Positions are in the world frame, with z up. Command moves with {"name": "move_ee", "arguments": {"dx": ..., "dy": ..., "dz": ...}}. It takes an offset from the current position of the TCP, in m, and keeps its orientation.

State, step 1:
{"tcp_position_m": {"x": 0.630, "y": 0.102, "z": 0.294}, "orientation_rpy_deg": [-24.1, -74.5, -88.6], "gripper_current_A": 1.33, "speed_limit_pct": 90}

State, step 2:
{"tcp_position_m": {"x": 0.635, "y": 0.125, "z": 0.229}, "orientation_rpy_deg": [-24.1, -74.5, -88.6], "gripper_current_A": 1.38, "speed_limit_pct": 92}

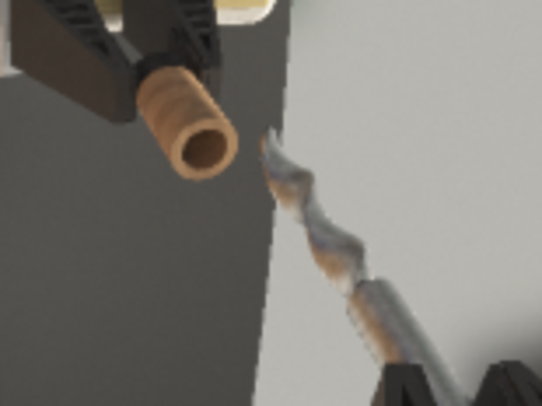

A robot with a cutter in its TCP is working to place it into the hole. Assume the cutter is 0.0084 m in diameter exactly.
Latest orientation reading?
[-24.1, -74.5, -88.6]
